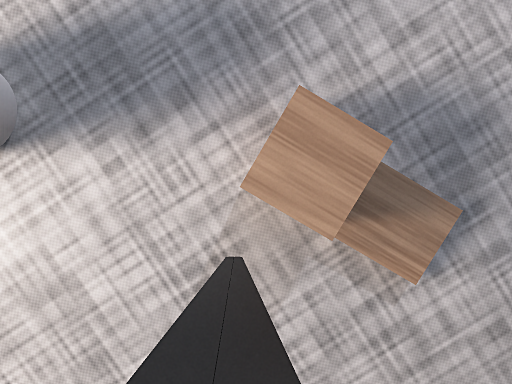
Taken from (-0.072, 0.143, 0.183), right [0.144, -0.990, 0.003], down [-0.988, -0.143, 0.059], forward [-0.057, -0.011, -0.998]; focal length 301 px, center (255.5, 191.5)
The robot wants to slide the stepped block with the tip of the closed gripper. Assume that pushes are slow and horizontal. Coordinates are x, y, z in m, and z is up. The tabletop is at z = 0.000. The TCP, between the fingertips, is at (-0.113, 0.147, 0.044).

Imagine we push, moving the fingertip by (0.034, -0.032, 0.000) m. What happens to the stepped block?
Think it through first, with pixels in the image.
The push goes from (234, 261) to (313, 200).
In the image, it goes mostly right.
The center of mass is at (326, 179). Projected to the push's height, it's at (338, 180).
The push's line passes through the center of mass.
Pushing right, through the center of mass, slides it with almost no turn.
Answer: It slides along with almost no turn.
